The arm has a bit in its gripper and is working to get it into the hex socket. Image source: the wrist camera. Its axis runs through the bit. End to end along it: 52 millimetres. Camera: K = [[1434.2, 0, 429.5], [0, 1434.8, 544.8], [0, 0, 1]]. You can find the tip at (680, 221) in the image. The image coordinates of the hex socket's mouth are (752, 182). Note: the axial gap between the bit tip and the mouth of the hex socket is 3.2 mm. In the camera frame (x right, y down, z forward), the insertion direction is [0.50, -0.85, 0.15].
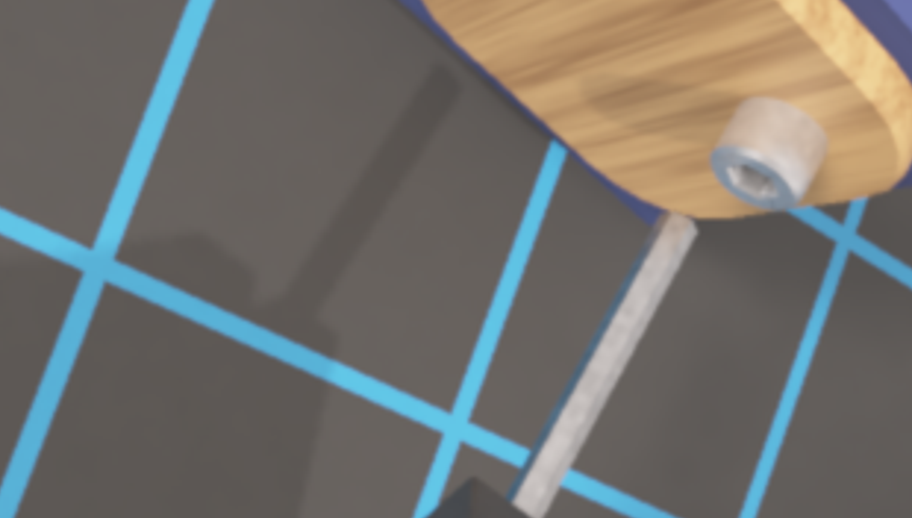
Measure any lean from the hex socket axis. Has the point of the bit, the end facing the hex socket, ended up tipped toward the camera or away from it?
Away from it
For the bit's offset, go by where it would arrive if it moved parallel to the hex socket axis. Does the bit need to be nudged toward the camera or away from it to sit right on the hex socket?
Toward it
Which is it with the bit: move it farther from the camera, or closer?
Move it closer to the camera, 5.0 mm.
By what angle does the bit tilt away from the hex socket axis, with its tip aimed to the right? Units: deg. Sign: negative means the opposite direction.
-1
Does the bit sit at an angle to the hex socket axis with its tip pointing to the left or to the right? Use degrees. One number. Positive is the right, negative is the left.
-1
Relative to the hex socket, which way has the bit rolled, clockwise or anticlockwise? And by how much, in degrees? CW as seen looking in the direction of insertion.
Unclear from this view: somewhere between 24 deg clockwise and 11 deg anticlockwise. A closer look or another angle would help.
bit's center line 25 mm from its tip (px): (532, 491)
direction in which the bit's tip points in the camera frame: [0.48, -0.86, 0.19]
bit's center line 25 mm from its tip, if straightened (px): (524, 491)
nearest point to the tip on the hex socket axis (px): (732, 217)
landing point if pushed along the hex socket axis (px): (699, 187)
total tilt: 3 deg
